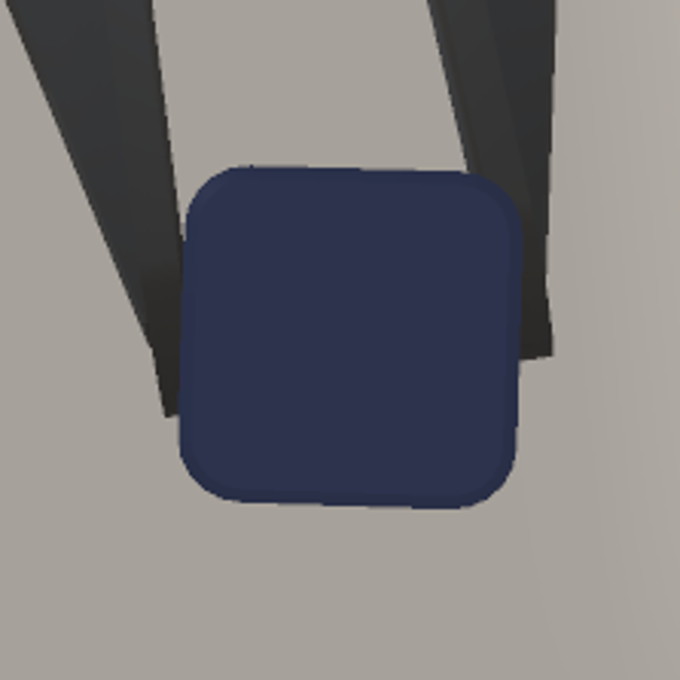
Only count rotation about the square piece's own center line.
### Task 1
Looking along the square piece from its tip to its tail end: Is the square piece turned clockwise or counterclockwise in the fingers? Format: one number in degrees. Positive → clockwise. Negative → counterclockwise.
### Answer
11

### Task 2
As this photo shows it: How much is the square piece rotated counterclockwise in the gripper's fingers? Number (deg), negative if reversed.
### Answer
-11

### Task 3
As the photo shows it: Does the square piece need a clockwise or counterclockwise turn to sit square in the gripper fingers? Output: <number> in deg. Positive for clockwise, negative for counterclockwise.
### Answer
-11
